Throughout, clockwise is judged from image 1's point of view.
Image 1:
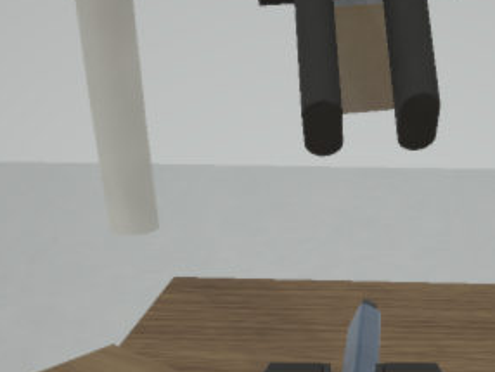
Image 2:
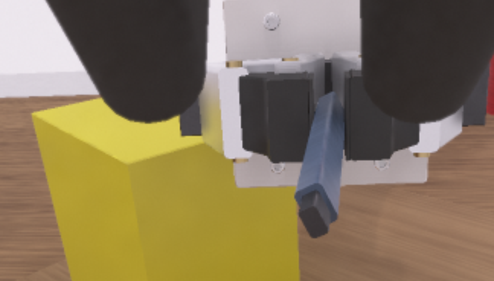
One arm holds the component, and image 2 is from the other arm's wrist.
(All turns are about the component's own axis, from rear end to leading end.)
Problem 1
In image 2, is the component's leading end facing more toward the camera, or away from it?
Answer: toward
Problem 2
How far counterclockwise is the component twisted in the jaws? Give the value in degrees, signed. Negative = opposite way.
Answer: -26
